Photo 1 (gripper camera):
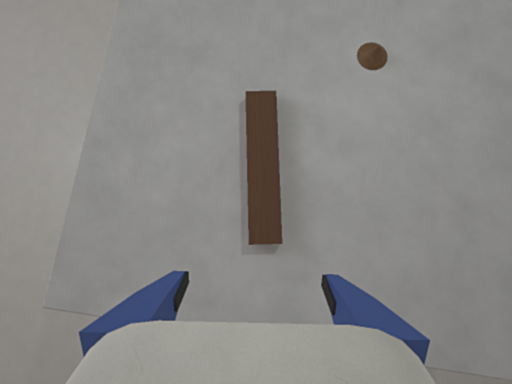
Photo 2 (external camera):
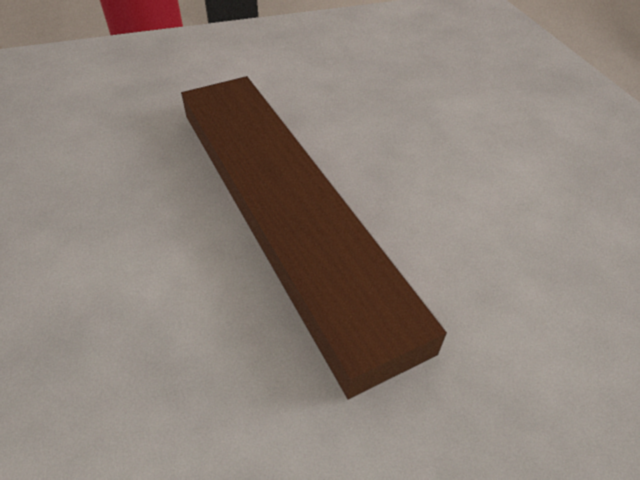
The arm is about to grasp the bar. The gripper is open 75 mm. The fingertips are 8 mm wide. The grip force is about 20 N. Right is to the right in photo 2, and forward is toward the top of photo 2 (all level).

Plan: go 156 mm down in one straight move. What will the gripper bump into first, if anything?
Nothing
